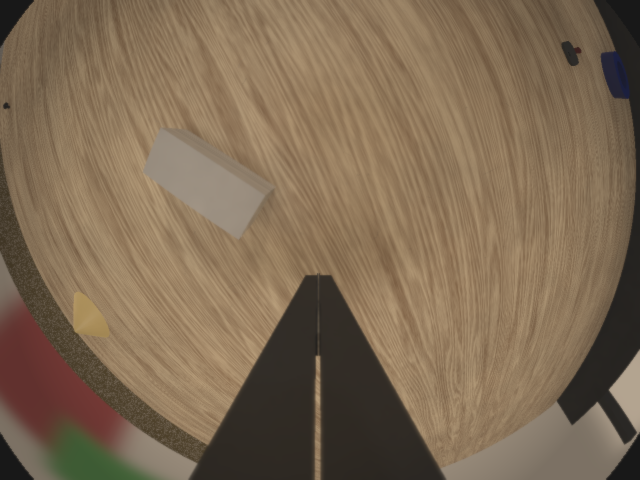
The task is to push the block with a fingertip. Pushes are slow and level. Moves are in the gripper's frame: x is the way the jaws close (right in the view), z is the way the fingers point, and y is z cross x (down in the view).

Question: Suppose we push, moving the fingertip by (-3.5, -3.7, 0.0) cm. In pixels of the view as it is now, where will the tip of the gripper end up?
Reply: (242, 212)

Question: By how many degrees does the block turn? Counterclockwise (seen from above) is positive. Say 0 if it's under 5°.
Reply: 0

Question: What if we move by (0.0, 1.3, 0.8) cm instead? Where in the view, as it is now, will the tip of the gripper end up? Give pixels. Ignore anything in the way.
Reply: (318, 296)
